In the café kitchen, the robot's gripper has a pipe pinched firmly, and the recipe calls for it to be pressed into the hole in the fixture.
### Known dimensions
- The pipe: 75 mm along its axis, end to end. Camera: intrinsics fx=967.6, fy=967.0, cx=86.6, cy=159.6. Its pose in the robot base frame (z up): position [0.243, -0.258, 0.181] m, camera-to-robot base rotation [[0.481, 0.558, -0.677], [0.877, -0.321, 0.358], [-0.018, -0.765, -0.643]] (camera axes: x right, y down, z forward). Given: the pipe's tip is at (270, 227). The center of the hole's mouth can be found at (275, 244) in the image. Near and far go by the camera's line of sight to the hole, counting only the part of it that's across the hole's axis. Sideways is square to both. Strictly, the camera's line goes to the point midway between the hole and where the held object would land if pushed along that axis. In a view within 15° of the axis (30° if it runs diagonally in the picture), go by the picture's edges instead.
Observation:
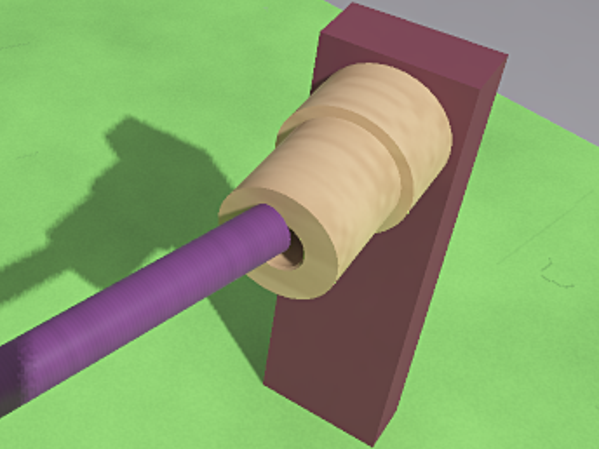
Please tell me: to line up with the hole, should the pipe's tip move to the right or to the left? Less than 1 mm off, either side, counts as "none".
Right
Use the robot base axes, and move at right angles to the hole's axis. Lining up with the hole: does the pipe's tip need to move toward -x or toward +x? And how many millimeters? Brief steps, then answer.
Move to the right ≈ 2.1 mm, along [0.85, 0.36, -0.39]
Move away from the viewer ≈ 3.3 mm, along [-0.36, -0.15, -0.92]
x: 2.1 × 0.85 + 3.3 × -0.36 = 0.6 mm
Answer: +x, 0.6 mm
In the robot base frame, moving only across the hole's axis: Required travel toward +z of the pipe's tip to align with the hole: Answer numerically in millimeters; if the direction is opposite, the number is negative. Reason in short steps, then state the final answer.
Move to the right ≈ 2.1 mm, along [0.85, 0.36, -0.39]
Move away from the viewer ≈ 3.3 mm, along [-0.36, -0.15, -0.92]
z: 2.1 × -0.39 + 3.3 × -0.92 = -3.9 mm
Answer: -3.9
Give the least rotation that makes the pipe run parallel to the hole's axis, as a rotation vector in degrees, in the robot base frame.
[0, 0, 16]
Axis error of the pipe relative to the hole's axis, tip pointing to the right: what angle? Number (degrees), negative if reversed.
+15
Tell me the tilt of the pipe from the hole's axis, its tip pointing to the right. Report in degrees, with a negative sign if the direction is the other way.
+15
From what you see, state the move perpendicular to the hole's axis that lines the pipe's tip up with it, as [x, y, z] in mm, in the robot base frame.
[0.5, 0.2, -3.9]
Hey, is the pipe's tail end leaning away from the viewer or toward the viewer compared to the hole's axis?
Away
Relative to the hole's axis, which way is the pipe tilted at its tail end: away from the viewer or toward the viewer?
Away
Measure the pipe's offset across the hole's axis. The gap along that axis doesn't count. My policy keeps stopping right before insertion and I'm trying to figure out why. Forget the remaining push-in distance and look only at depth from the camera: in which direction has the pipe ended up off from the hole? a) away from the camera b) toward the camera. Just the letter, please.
b
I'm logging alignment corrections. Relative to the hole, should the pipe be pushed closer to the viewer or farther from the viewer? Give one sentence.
It should be pushed farther from the viewer.
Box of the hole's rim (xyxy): [250, 220, 302, 268]
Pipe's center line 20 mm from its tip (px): (161, 290)
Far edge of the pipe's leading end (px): (261, 239)
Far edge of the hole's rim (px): (263, 258)
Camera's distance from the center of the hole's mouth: 14.4 cm
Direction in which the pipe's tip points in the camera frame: [0.81, -0.38, 0.44]
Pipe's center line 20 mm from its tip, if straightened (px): (192, 313)
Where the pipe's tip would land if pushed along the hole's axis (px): (275, 223)
